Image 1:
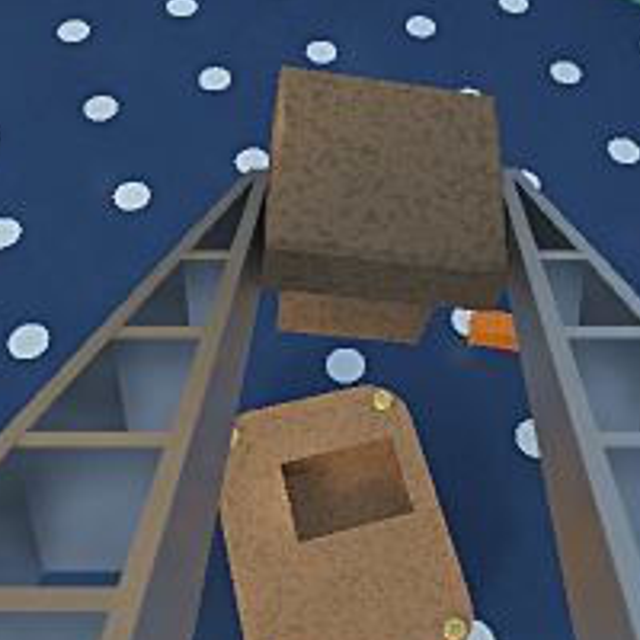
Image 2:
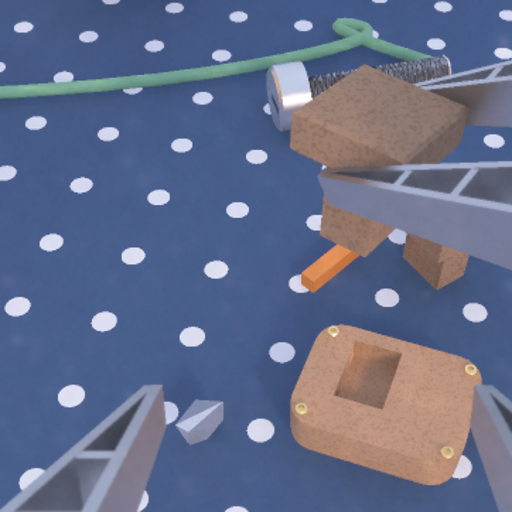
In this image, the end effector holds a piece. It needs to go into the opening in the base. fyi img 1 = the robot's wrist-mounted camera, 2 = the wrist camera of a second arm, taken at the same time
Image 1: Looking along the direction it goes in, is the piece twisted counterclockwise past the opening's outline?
No.
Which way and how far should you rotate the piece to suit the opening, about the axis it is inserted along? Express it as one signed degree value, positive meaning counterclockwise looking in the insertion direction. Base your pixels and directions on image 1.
+16°
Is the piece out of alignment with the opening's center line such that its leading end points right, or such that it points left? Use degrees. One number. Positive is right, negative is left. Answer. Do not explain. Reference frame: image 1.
-7
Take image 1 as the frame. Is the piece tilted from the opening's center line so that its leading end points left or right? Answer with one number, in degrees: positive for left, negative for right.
7
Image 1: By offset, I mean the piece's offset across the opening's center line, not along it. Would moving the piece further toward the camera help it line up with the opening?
Yes
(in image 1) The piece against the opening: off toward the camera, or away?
away
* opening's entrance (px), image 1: (346, 487)
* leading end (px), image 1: (348, 297)
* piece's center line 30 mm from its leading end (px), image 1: (382, 192)
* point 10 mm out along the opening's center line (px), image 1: (347, 471)
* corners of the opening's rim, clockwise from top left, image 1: (279, 463), (391, 436), (414, 511), (298, 543)
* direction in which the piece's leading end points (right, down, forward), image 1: [-0.20, 0.59, 0.78]
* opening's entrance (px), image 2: (368, 374)
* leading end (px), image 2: (363, 226)
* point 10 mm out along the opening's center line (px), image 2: (370, 358)
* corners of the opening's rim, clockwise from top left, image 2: (355, 340), (402, 353), (382, 409), (333, 395)
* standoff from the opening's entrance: 73.1 mm
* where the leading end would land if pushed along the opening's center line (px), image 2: (349, 368)
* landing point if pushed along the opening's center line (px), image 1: (337, 457)
